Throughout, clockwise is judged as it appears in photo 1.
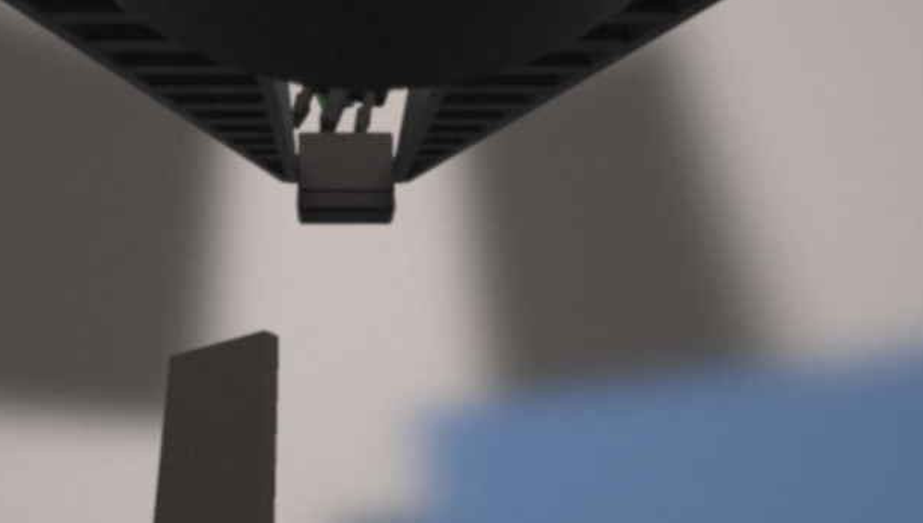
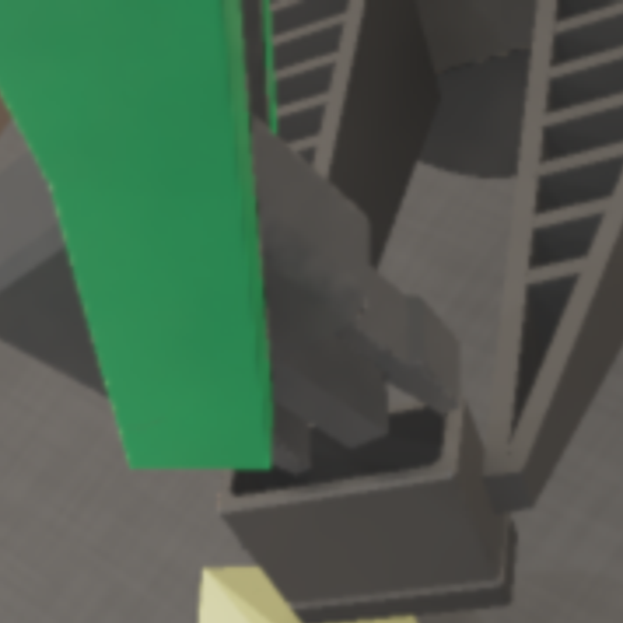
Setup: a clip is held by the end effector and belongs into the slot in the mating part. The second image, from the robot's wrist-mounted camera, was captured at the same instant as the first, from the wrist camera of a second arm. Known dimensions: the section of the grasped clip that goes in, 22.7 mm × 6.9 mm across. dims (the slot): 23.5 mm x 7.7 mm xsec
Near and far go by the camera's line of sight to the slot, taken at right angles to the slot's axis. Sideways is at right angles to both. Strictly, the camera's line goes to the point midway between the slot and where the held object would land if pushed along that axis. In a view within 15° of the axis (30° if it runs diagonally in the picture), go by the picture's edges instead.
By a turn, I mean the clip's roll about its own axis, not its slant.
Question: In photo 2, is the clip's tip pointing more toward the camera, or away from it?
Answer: Away

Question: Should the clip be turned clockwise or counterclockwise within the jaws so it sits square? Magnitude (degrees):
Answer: 10° clockwise
